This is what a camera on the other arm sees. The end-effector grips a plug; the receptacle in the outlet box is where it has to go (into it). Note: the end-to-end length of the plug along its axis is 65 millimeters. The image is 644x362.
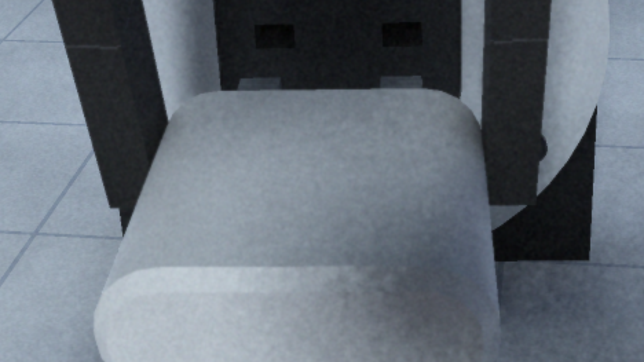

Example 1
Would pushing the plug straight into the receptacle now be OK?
Yes. It's lined up and straight, so push it straight in.

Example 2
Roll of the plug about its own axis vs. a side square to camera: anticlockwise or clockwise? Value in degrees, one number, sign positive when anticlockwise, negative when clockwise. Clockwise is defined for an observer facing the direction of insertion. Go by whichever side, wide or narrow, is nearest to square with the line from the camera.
10
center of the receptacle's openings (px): (338, 35)
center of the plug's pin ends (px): (331, 87)
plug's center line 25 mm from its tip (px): (320, 165)
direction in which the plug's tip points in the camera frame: [0.05, -0.42, 0.91]
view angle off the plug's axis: 26°
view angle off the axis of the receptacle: 24°
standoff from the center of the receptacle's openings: 21 mm
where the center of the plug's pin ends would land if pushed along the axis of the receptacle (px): (339, 34)
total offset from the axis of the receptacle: 0 mm
